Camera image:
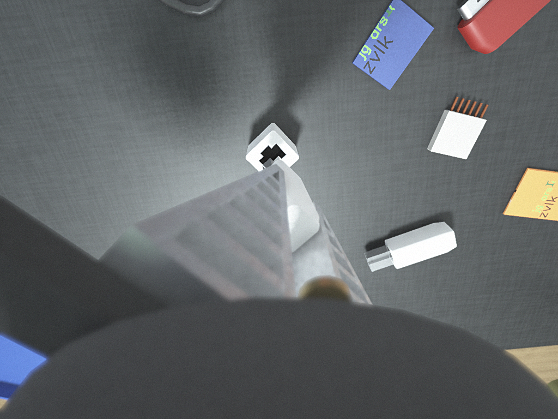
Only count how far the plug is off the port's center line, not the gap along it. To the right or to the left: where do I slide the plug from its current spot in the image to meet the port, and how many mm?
To the left, 1 mm
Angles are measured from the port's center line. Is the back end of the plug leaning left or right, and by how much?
Right, 4.9°
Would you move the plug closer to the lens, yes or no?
Yes
